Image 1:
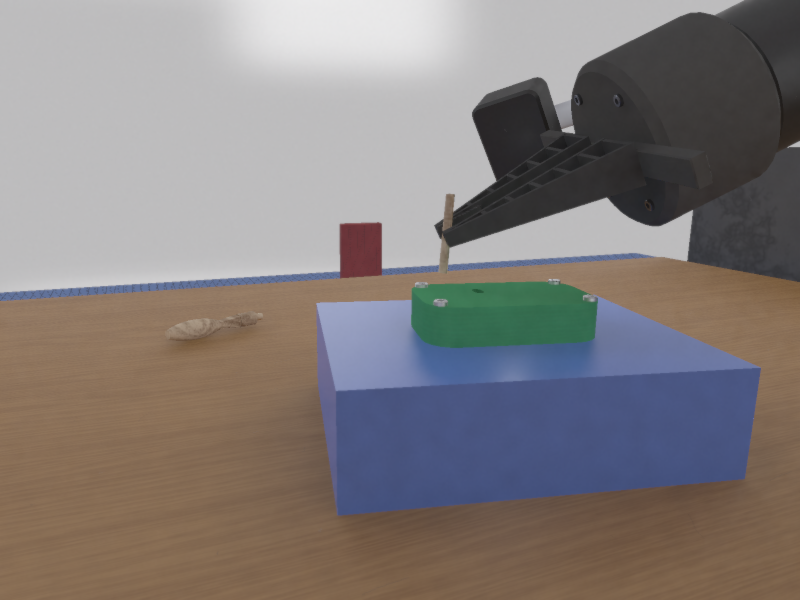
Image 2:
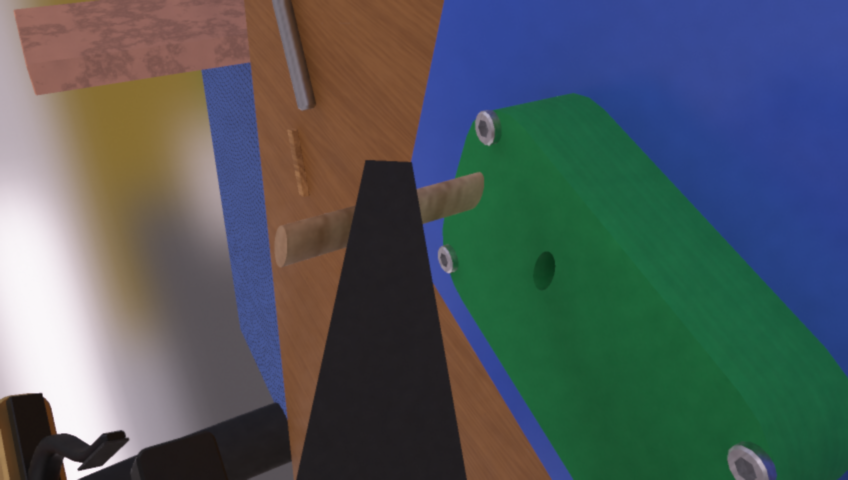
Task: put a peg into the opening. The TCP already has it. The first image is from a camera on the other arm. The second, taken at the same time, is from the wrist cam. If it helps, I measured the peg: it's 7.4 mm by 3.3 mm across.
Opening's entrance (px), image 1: (477, 291)
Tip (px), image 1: (442, 272)
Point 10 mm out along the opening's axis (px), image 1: (478, 267)
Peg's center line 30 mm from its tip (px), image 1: (449, 200)
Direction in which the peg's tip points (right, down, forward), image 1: [-0.09, 0.99, 0.10]
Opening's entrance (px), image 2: (543, 271)
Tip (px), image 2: (474, 191)
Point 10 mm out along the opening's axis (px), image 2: (490, 289)
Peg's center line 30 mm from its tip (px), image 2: (299, 241)
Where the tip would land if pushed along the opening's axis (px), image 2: (510, 181)
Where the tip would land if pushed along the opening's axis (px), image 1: (442, 288)

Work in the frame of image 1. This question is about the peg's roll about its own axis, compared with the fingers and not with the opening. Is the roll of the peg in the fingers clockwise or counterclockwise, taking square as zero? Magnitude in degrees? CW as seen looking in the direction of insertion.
Clockwise, 1°

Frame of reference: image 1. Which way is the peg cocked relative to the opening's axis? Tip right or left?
Left

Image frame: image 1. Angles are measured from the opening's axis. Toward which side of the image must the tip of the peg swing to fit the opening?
Right

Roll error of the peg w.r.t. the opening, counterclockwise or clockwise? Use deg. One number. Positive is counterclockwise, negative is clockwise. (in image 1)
0

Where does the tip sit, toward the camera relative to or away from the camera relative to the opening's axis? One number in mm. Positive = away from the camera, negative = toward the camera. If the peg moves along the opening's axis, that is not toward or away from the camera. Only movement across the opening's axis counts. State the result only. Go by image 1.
+2.8

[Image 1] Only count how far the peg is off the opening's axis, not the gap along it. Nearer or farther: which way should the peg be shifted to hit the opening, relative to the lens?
Nearer

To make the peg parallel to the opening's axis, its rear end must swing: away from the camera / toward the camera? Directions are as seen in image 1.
Toward

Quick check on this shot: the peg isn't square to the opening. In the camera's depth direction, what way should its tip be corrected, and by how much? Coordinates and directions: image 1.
Away from the camera, 7°

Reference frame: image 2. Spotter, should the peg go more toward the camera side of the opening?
Yes
